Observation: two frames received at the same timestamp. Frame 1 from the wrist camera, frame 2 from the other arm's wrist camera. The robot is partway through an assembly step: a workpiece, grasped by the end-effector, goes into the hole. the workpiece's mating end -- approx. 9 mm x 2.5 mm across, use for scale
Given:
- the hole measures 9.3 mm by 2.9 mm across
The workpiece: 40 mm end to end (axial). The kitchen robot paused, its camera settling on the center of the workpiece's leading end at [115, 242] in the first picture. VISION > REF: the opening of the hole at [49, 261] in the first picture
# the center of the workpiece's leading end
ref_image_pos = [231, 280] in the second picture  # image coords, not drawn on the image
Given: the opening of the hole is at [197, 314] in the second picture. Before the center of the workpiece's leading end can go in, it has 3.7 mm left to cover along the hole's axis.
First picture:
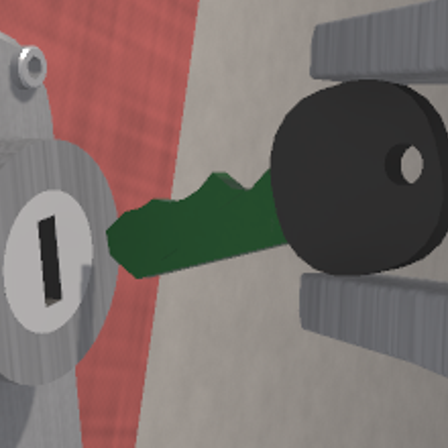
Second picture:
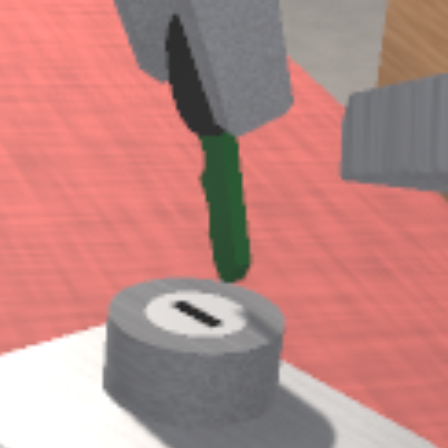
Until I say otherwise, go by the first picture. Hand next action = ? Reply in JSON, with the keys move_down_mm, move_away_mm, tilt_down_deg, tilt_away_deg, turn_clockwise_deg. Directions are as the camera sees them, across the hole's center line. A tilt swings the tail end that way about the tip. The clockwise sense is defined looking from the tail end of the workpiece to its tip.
{"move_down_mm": 2.5, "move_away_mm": -6.3, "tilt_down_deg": 15, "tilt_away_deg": 6, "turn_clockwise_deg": -14}
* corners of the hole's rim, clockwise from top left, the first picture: [37, 221], [54, 214], [62, 299], [45, 308]
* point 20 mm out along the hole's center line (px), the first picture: [215, 275]
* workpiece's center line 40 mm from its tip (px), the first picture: [443, 156]
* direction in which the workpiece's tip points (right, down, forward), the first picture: [-0.85, 0.26, 0.47]
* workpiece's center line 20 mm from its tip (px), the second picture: [216, 146]
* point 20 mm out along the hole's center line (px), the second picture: [209, 186]
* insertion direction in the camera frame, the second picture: [-0.12, 0.92, 0.38]
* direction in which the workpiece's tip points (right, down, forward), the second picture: [0.10, 0.97, 0.21]
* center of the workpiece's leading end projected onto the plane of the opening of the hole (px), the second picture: [229, 302]
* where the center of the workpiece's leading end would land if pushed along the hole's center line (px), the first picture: [87, 240]

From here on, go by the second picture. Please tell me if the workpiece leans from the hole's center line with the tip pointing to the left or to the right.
right

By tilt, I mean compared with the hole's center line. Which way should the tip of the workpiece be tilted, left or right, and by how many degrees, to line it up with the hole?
Left, 12 degrees
